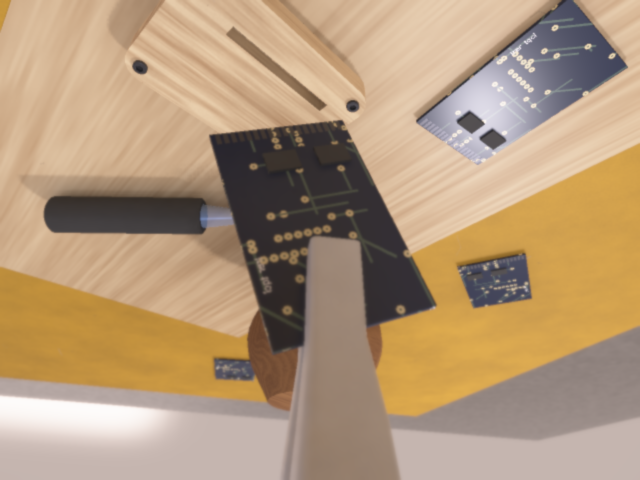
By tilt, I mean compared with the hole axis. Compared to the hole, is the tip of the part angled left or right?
Left.
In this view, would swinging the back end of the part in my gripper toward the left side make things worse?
No
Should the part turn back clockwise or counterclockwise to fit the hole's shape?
clockwise
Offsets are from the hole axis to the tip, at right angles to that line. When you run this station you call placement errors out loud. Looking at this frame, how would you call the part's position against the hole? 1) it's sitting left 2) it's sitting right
2
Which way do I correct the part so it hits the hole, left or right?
left
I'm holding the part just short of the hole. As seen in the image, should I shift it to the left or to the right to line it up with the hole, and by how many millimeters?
To the left, 1.1 mm
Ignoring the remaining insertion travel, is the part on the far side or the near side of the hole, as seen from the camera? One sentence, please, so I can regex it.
It is on the near side.
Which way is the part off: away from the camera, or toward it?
toward
